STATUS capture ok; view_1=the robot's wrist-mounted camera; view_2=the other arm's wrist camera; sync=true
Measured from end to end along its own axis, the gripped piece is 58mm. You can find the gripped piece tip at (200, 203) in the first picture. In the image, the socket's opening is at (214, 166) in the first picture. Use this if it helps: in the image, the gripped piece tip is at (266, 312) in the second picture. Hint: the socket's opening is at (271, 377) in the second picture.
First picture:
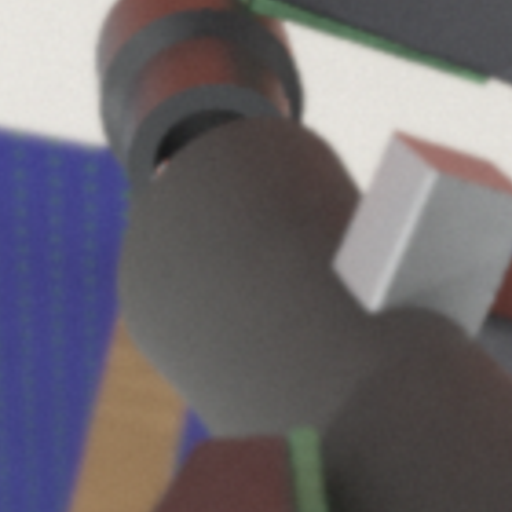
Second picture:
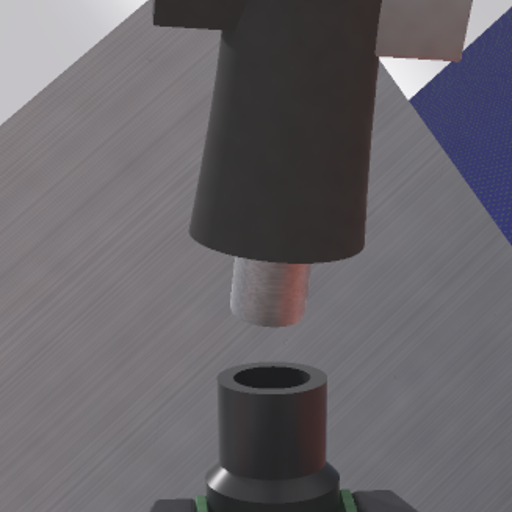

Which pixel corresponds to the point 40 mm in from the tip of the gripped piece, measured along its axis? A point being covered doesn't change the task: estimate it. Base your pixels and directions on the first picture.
(420, 491)

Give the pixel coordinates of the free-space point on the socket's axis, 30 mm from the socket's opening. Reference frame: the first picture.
(254, 367)

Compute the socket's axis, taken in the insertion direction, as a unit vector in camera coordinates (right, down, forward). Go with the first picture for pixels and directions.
[-0.09, -0.40, 0.91]

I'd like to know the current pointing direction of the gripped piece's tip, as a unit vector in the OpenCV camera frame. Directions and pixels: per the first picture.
[-0.30, -0.37, 0.88]

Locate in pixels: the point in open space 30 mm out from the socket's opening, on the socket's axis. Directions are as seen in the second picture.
(271, 84)

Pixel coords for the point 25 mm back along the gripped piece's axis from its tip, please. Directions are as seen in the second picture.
(297, 70)

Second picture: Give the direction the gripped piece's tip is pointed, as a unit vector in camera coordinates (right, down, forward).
[-0.06, 0.87, 0.48]

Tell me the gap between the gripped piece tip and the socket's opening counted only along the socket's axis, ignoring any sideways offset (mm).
6.8 mm

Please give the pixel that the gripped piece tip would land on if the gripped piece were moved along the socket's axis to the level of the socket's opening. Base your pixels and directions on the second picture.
(267, 373)

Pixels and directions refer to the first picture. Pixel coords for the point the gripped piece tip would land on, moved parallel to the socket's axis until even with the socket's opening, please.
(193, 163)

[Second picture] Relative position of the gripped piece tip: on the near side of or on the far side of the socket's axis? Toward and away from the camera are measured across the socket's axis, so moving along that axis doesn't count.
Far side

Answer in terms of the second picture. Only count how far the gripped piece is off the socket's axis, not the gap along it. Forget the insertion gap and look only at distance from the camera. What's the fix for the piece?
Move it toward the camera.

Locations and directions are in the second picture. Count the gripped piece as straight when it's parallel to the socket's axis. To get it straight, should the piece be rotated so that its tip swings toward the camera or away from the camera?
Toward the camera

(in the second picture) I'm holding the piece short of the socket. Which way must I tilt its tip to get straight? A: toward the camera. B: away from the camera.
A

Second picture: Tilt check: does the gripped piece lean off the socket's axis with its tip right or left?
Left
